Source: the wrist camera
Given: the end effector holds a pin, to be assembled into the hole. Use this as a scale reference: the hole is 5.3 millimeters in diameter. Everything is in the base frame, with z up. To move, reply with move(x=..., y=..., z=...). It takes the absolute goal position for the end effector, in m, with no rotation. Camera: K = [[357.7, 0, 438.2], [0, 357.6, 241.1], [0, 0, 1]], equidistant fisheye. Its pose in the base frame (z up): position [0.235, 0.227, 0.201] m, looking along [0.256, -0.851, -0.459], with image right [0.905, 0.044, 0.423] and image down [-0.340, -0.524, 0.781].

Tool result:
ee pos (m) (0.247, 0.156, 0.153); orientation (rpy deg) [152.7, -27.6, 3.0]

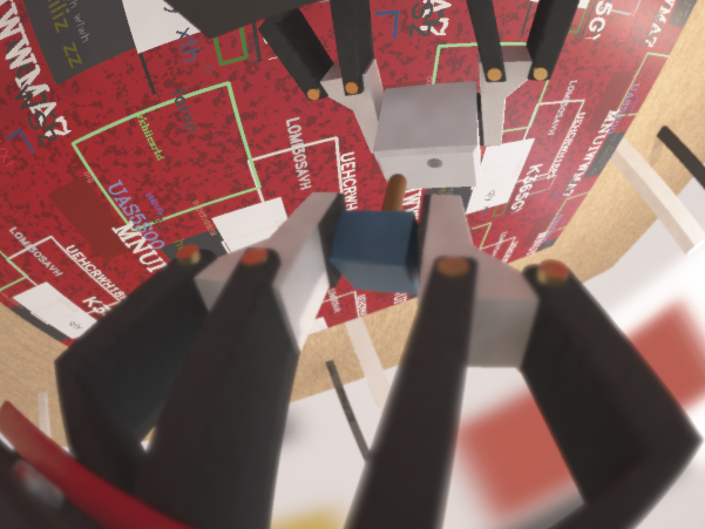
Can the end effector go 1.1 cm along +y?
move(x=0.247, y=0.167, z=0.153)
